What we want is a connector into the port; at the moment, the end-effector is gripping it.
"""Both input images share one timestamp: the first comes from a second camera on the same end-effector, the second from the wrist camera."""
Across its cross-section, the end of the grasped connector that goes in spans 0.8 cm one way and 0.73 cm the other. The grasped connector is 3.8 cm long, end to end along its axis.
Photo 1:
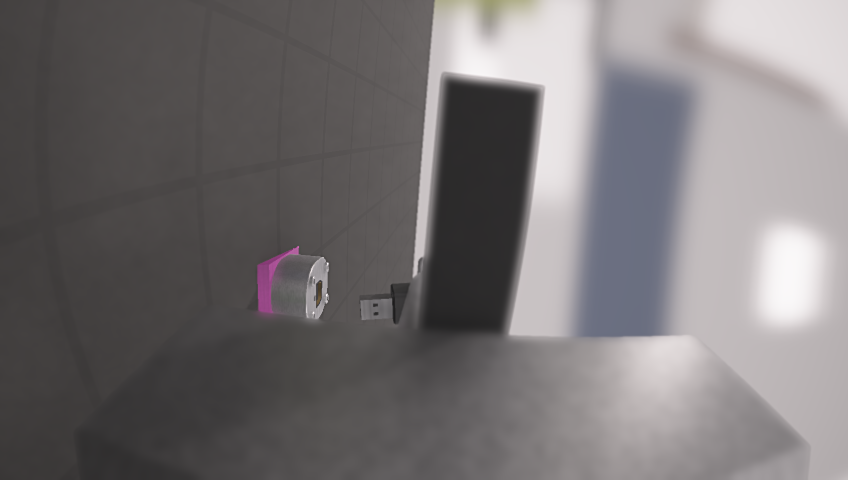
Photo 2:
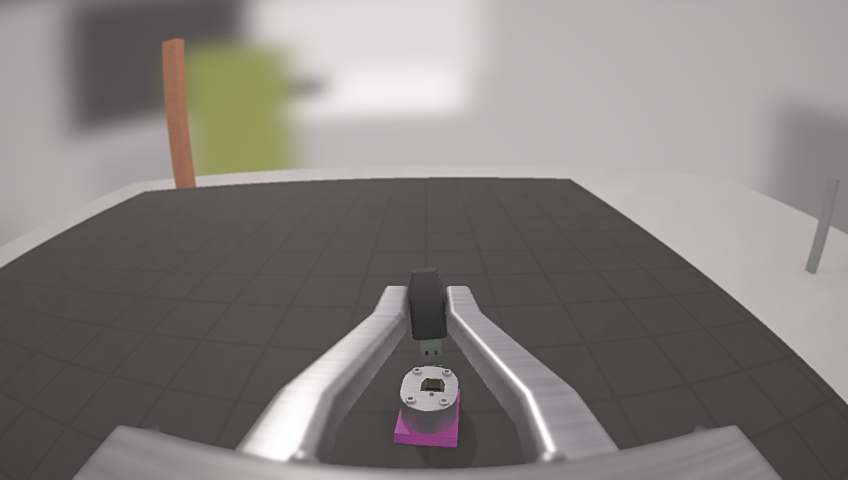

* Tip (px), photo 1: (360, 305)
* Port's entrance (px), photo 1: (319, 292)
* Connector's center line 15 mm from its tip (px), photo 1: (400, 303)
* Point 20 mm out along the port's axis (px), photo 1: (368, 297)
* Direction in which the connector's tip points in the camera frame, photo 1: [-0.98, 0.05, -0.17]
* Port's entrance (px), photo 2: (433, 384)
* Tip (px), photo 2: (432, 362)
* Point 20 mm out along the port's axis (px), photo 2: (433, 347)
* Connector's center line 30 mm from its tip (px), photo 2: (426, 289)
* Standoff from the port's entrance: 18.1 mm
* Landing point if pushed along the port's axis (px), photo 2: (432, 397)
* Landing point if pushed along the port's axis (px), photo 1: (313, 300)
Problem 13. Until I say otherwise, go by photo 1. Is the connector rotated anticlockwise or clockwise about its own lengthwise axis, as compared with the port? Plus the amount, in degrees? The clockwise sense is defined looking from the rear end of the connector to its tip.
Anticlockwise, 5.8°
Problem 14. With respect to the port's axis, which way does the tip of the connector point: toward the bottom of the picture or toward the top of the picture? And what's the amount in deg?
Down, 8.9°
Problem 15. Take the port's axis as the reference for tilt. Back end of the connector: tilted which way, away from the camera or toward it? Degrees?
Away from the camera, 7.2°
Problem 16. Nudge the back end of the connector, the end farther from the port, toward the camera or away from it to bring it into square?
Toward the camera
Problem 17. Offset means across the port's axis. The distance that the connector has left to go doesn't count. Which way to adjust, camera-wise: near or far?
Far.
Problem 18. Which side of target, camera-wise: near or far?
Near.
